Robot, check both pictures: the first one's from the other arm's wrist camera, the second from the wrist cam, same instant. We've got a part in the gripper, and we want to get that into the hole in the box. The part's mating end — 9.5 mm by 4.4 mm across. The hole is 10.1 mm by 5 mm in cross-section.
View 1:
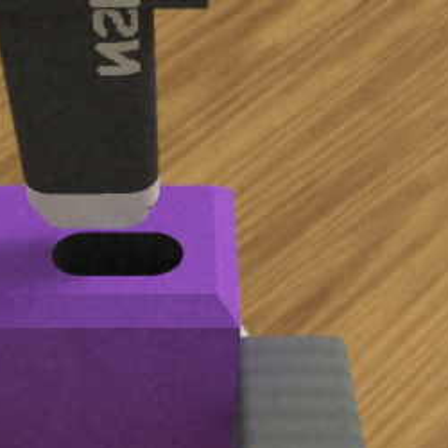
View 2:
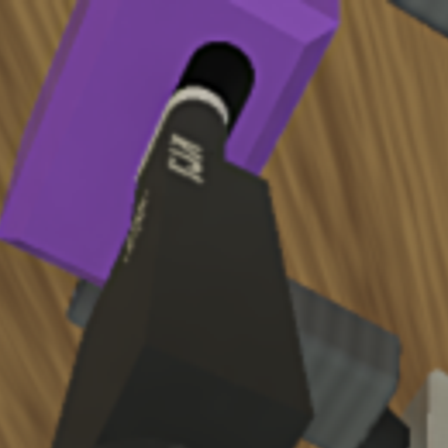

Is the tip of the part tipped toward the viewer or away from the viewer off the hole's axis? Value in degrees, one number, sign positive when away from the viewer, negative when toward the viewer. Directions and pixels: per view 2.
0

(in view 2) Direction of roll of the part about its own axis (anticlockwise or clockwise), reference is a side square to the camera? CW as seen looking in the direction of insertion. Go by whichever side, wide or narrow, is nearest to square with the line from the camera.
Clockwise

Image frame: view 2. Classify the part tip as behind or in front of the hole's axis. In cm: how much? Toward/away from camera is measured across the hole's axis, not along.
0.1 cm behind

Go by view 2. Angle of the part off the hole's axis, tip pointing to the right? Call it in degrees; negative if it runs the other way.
-1

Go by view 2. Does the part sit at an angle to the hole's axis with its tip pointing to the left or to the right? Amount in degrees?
1 degree left

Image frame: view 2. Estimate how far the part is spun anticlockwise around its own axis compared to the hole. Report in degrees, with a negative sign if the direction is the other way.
1
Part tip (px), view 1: (95, 212)
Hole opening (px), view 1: (117, 253)
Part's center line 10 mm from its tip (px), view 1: (81, 87)
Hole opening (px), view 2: (205, 107)
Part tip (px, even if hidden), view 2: (182, 138)
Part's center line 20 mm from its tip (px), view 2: (168, 288)
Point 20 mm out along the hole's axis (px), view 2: (188, 247)
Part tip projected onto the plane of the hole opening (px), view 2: (185, 118)
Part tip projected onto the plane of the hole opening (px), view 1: (99, 245)

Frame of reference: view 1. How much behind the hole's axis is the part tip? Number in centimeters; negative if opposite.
0.1

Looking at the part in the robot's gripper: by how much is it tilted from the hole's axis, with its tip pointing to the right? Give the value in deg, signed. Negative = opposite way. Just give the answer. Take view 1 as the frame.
0
